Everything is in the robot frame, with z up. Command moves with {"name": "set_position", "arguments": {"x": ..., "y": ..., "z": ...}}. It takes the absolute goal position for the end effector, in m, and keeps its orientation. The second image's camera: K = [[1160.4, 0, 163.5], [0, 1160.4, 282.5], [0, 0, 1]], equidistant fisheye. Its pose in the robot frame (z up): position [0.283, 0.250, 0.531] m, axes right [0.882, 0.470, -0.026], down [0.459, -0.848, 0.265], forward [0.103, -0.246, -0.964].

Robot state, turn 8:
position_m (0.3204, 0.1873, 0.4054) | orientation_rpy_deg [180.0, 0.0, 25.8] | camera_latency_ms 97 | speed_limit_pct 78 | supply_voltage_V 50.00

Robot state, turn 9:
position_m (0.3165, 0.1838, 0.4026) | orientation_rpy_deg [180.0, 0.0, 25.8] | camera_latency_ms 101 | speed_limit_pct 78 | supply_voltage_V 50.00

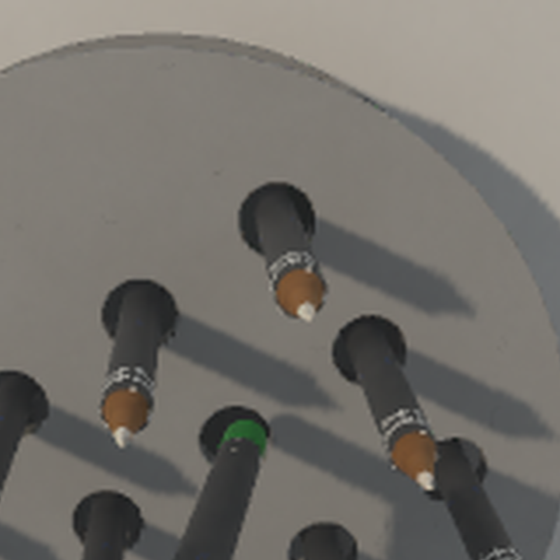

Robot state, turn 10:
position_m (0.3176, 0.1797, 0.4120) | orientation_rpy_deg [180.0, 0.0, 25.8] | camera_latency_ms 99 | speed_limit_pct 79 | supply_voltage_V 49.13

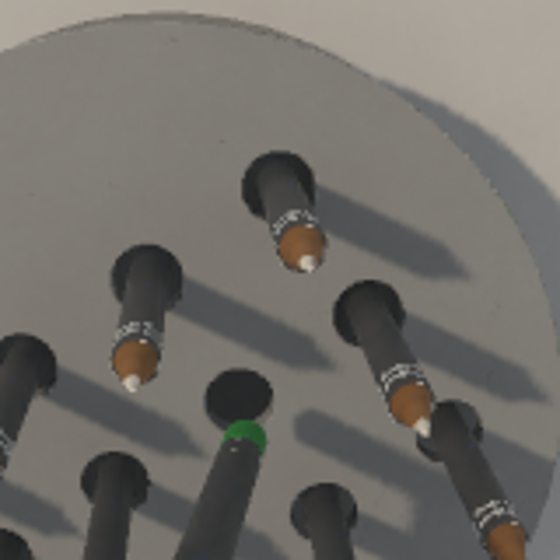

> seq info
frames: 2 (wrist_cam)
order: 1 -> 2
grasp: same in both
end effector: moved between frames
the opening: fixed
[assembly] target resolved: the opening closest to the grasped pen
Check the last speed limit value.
79%
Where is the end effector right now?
(0.3176, 0.1797, 0.4120)
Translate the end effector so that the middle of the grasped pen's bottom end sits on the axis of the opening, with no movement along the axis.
{"name": "set_position", "arguments": {"x": 0.3181, "y": 0.1782, "z": 0.4120}}
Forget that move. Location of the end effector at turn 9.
(0.3165, 0.1838, 0.4026)
